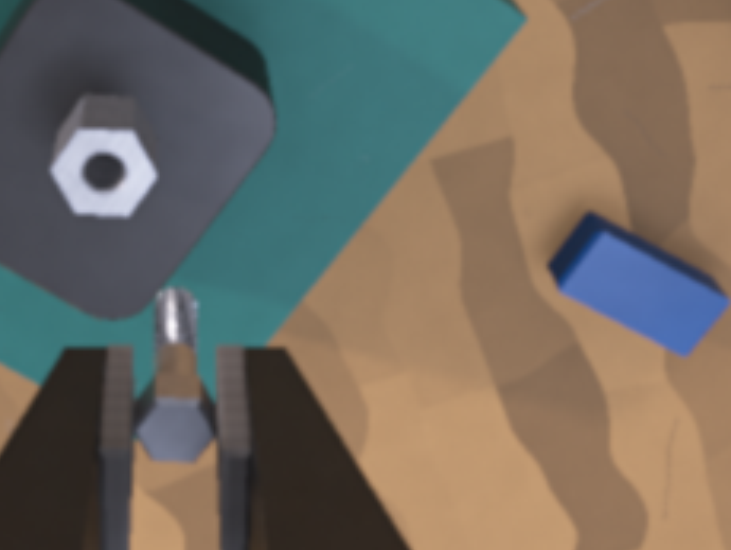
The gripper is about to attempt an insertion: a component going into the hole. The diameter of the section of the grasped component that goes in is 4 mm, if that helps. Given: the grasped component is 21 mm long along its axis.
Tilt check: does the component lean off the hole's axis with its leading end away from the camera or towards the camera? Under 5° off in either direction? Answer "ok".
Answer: ok

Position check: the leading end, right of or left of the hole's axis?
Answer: Right

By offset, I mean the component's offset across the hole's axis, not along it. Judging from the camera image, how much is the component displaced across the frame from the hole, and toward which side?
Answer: 8.5 mm toward the right

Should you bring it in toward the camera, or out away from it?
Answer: Out away from it

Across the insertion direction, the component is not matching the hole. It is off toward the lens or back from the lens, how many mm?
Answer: Toward the lens, 6.6 mm.

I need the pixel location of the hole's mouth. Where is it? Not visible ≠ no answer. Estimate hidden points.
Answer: (103, 173)

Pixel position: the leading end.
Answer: (175, 304)

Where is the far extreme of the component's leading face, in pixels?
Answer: (174, 322)

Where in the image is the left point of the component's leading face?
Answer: (154, 303)

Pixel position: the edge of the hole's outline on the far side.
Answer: (102, 192)

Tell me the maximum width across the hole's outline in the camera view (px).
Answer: 43

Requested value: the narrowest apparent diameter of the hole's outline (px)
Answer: 39

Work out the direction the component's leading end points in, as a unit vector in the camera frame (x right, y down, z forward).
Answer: [0.00, -0.38, 0.92]

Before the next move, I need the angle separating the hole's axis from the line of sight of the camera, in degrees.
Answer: 25

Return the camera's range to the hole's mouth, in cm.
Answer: 17.4 cm

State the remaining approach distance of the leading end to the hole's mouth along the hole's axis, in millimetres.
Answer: 43.0 mm

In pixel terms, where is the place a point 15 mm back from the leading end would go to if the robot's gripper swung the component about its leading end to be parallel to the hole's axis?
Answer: (175, 393)

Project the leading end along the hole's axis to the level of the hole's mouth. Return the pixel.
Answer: (175, 128)

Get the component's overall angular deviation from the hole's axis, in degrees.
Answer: 0
